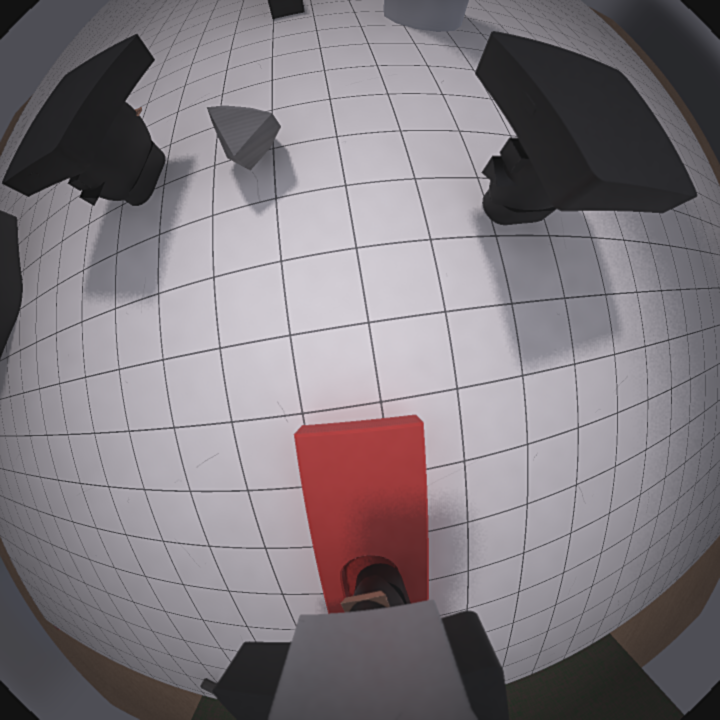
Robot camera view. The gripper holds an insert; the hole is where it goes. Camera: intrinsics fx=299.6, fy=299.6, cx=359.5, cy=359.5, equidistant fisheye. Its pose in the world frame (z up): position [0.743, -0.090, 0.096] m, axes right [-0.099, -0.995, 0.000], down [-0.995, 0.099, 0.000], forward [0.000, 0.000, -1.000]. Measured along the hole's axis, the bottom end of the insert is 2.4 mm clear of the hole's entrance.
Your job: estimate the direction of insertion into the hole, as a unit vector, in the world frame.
[0.00, 0.00, -1.00]

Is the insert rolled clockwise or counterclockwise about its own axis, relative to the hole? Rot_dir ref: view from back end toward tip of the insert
counterclockwise

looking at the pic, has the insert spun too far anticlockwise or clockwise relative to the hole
anticlockwise

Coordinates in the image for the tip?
(385, 595)

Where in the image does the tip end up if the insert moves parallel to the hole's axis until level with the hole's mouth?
(384, 590)

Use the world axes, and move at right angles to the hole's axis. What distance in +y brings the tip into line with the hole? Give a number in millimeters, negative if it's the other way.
4.7

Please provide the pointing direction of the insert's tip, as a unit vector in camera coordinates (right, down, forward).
[0.07, 0.14, 0.99]

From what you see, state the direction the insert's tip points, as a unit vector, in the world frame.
[-0.14, -0.05, -0.99]

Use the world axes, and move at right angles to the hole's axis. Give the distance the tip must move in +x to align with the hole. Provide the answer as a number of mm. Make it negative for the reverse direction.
0.3

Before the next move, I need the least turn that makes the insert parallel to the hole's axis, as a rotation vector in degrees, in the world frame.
[3, -8, 0]

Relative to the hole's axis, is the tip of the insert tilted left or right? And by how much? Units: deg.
right, 3°

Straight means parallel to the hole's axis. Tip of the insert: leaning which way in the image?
Right

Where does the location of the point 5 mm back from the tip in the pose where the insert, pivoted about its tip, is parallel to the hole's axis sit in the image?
(386, 604)

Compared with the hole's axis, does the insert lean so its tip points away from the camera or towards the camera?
away

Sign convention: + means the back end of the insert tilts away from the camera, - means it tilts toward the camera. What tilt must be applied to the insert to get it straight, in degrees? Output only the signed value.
+8

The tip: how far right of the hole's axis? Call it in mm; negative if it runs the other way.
4.7

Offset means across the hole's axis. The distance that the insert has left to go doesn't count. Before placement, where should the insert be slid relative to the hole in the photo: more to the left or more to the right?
It should be slid more to the left.

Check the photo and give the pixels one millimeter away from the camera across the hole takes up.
1.8

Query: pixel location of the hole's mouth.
(371, 591)
